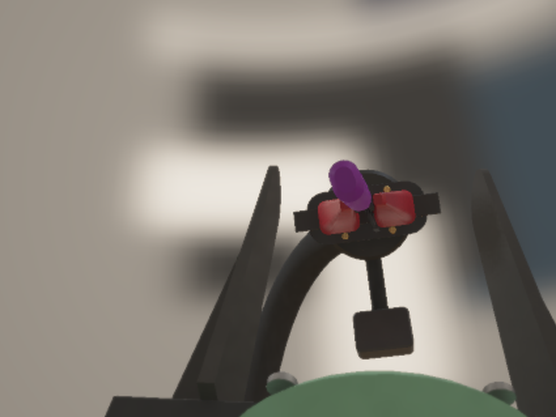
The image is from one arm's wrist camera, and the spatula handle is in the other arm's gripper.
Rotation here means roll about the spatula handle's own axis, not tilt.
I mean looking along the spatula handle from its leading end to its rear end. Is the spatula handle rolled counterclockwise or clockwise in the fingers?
Counterclockwise
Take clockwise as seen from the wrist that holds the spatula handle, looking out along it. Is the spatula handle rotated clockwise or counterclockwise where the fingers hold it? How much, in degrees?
15° clockwise
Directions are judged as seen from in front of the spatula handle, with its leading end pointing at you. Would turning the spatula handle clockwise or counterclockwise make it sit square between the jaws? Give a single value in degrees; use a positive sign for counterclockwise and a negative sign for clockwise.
-15
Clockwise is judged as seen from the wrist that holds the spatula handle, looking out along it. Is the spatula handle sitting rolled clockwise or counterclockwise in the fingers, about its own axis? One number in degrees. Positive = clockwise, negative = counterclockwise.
+15
